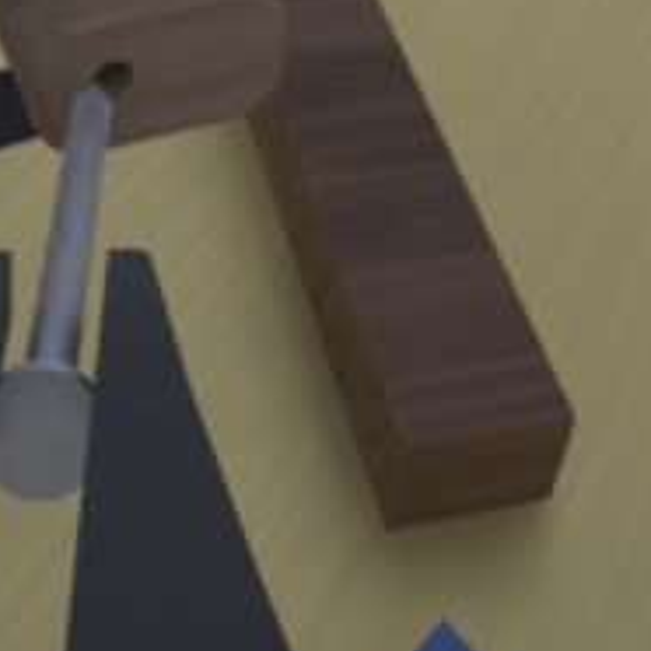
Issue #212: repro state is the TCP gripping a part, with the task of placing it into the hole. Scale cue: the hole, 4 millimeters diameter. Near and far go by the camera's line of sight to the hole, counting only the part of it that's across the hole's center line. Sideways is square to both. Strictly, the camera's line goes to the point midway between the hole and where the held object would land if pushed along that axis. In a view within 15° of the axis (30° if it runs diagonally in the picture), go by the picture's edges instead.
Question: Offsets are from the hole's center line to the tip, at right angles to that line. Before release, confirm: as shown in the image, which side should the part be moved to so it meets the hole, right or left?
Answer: Right
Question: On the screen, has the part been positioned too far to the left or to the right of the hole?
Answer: It has been positioned too far to the left.
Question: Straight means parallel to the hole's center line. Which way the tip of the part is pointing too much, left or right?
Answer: It points too much to the right.
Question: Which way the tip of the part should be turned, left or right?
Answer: It should be turned to the left.
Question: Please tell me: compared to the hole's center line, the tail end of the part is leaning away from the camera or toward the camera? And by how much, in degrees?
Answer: Toward, 22°
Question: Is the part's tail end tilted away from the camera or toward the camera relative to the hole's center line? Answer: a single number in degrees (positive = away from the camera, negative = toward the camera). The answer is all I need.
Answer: -22
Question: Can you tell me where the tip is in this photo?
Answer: (94, 85)
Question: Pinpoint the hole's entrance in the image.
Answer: (112, 79)
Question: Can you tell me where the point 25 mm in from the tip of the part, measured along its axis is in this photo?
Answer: (75, 212)
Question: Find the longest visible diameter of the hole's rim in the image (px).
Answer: 43 px
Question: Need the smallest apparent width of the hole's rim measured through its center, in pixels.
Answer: 33 px
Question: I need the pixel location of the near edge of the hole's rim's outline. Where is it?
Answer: (105, 64)
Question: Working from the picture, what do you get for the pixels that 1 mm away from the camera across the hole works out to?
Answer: 8.5
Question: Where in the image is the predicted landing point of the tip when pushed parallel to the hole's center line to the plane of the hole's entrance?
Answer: (93, 84)
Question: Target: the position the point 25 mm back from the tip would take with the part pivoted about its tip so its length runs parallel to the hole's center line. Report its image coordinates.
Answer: (187, 272)
